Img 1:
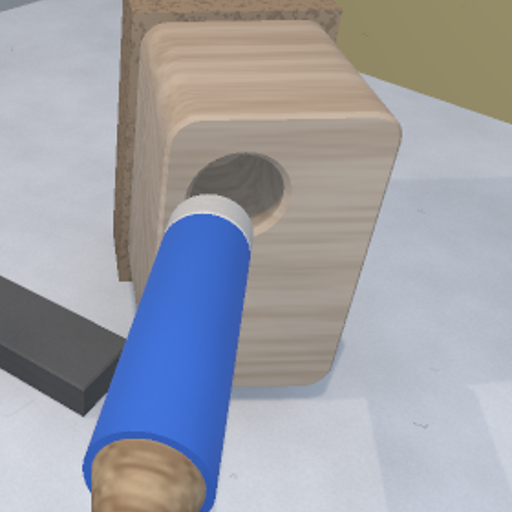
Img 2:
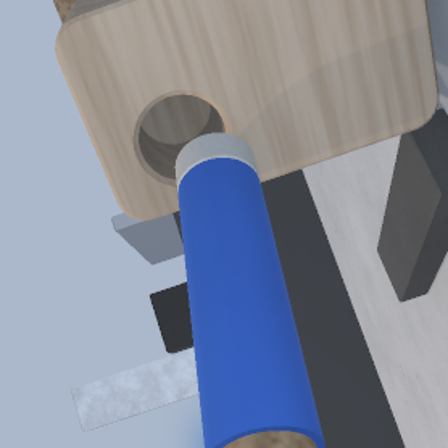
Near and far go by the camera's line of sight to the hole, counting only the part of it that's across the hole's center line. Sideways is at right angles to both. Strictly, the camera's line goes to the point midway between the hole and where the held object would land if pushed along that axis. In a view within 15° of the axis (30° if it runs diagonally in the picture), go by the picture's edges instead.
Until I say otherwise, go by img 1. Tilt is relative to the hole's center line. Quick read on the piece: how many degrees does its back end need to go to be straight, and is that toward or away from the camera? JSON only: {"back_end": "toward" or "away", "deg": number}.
{"back_end": "away", "deg": 13}

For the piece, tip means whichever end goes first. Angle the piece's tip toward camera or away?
toward

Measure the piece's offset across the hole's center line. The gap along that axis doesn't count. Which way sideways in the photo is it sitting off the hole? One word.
left

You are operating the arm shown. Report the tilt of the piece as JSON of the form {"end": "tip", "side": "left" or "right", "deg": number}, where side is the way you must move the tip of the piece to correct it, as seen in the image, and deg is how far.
{"end": "tip", "side": "left", "deg": 13}

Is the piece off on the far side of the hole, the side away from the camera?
Yes
